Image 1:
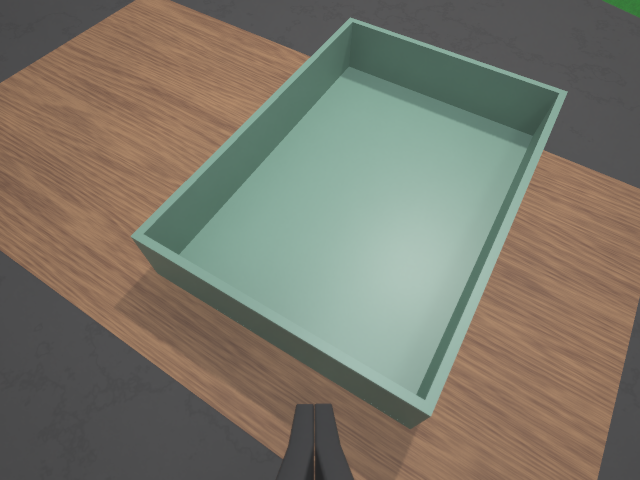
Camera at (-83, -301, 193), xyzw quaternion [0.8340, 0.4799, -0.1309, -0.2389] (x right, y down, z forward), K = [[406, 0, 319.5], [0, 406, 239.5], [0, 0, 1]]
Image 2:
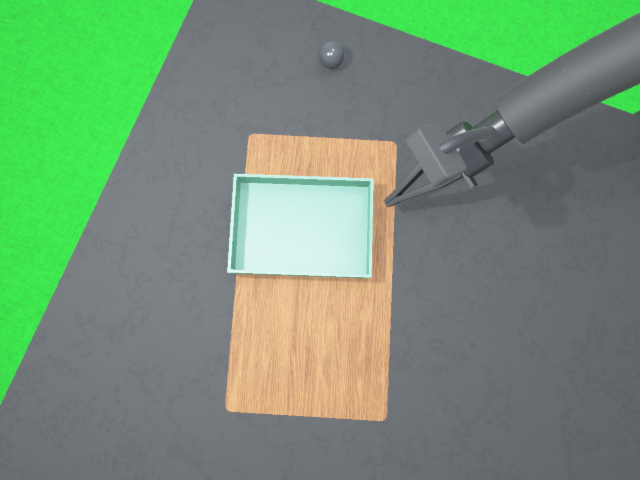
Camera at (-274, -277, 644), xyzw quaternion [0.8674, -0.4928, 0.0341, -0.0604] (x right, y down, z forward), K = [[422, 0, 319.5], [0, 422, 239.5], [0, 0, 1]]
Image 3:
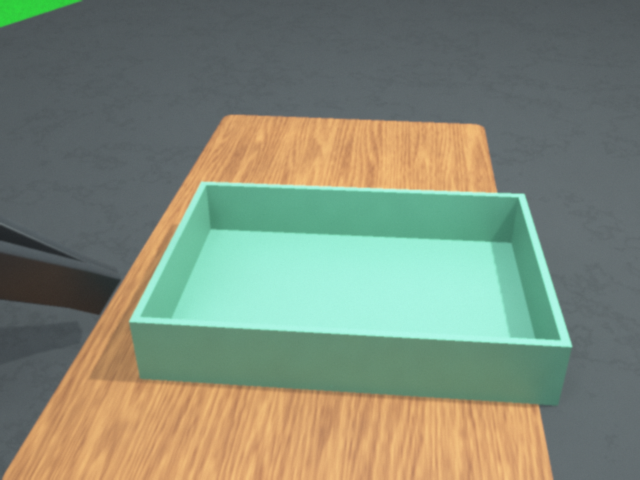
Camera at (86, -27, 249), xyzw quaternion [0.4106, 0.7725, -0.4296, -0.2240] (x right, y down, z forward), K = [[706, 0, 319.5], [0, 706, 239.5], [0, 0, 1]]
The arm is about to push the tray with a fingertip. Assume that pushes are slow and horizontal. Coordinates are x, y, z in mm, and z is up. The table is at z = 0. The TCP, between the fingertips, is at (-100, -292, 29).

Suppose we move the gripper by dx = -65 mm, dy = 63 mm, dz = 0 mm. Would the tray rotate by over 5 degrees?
No

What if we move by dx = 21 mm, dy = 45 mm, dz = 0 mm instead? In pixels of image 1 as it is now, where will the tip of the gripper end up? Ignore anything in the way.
(445, 417)

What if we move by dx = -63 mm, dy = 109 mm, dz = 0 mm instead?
(437, 196)
